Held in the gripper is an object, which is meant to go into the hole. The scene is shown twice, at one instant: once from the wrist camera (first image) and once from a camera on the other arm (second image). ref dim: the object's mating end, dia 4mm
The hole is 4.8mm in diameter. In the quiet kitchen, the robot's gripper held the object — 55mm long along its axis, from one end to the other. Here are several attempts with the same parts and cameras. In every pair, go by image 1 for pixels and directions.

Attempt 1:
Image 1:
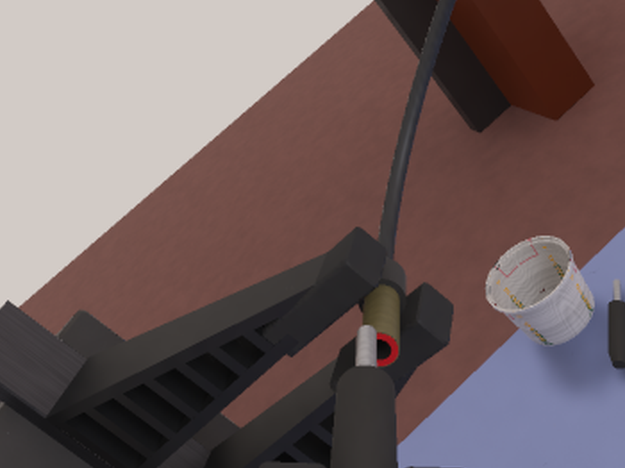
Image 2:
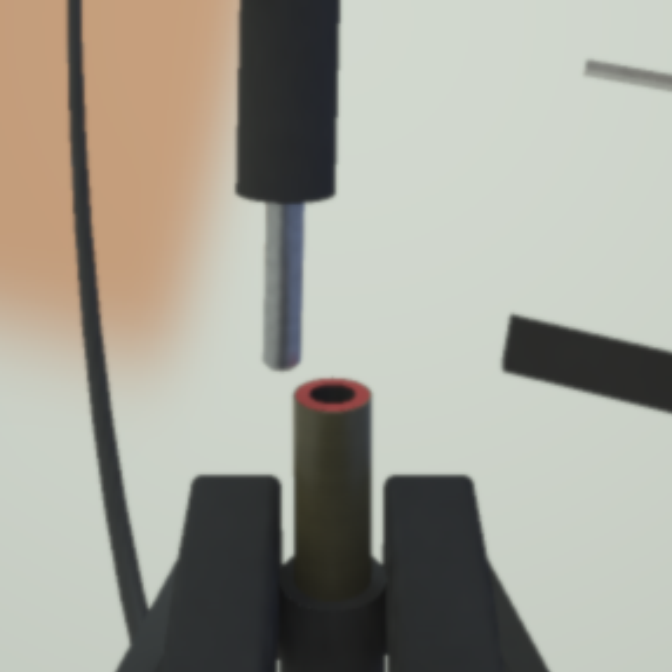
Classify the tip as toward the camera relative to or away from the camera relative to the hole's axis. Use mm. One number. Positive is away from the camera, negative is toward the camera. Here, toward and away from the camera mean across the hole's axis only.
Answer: -5.0
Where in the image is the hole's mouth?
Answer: [379, 349]
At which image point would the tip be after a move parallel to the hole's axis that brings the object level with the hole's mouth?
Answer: [367, 327]

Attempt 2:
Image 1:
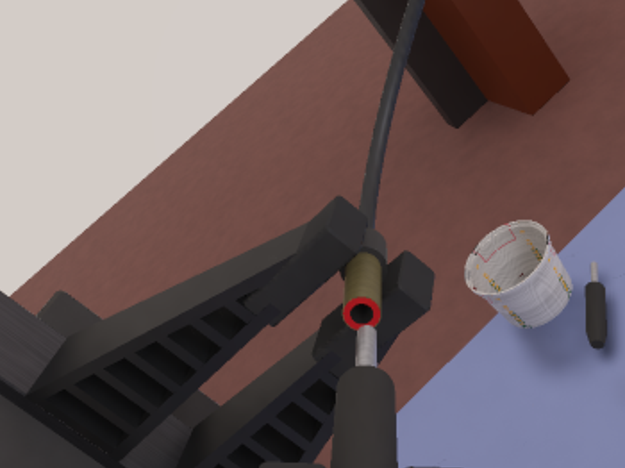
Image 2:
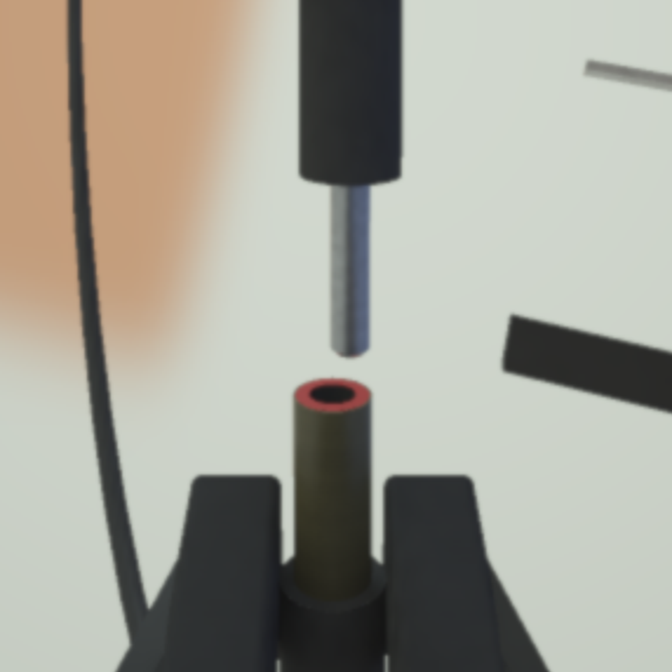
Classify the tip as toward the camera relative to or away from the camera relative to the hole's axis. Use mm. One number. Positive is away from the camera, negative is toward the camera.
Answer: 1.4
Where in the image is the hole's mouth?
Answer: [361, 313]
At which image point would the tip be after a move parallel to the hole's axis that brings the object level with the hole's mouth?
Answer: [367, 320]

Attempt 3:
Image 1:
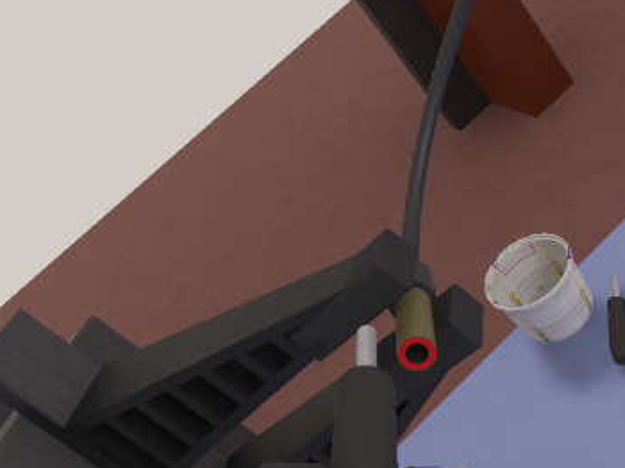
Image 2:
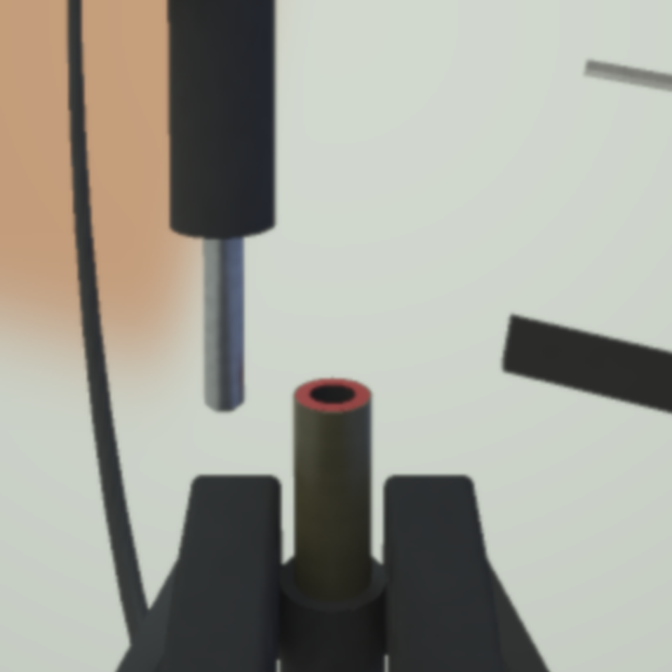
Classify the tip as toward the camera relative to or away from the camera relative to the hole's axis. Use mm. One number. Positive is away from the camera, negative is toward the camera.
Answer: -5.1
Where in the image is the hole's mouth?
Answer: [416, 353]
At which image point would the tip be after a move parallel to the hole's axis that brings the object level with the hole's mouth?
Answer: [367, 332]

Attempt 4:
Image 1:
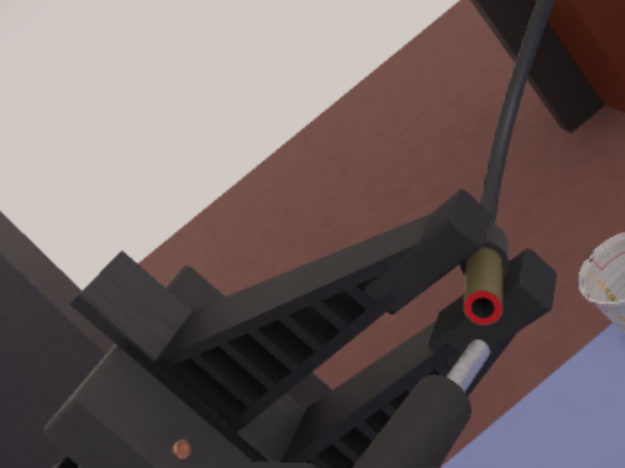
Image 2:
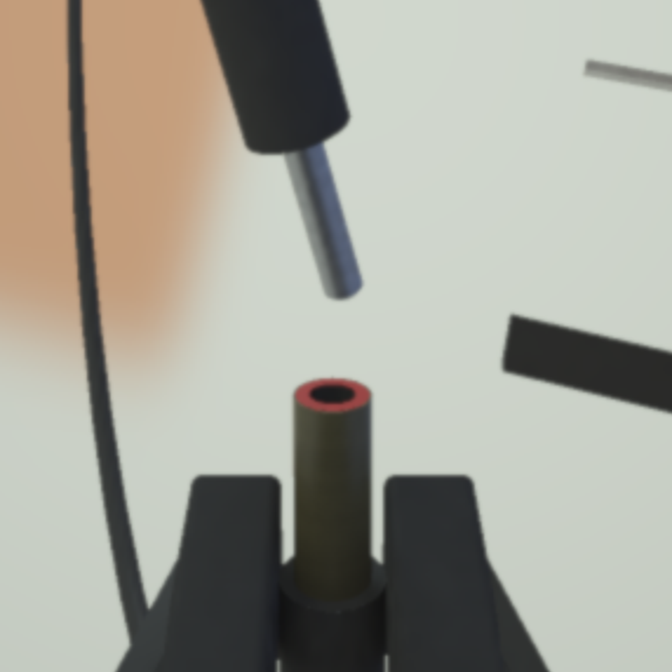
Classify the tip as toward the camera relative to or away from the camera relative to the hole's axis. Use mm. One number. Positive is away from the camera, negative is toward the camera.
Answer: 2.0
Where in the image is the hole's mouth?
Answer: [482, 307]
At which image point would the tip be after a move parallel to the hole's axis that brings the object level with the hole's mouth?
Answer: [481, 316]

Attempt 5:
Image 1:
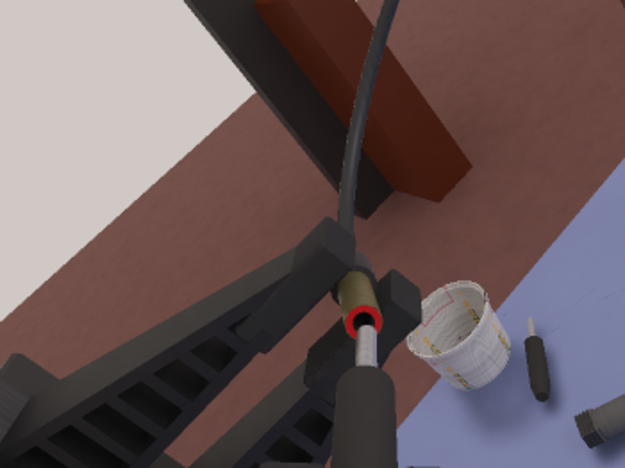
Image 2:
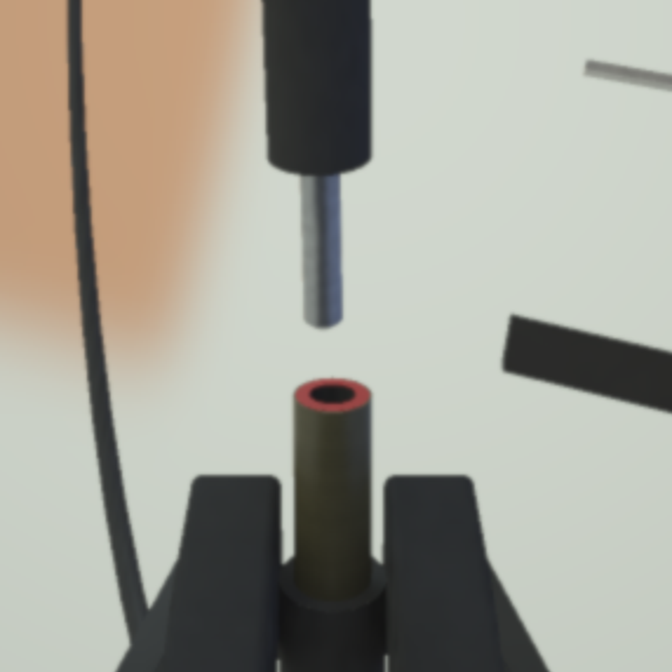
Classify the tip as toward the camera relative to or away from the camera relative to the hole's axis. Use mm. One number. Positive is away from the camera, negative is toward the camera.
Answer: -1.2
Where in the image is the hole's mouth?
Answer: [363, 322]
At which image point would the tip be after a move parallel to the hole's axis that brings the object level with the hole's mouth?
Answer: [362, 317]
